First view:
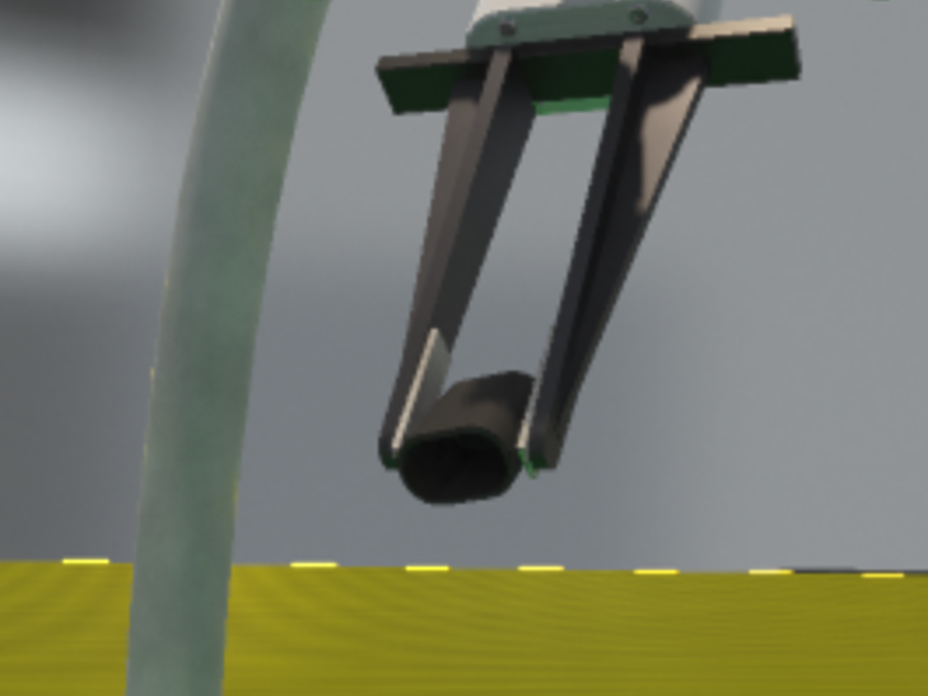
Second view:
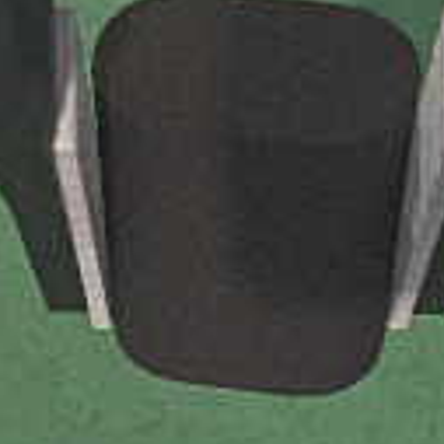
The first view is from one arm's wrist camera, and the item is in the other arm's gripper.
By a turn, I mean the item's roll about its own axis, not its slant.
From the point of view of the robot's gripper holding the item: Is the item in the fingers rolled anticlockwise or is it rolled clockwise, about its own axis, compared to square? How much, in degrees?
Clockwise, 10°

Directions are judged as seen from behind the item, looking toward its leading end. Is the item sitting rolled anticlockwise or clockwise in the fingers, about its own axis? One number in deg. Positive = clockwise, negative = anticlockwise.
10

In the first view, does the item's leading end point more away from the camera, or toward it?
Toward
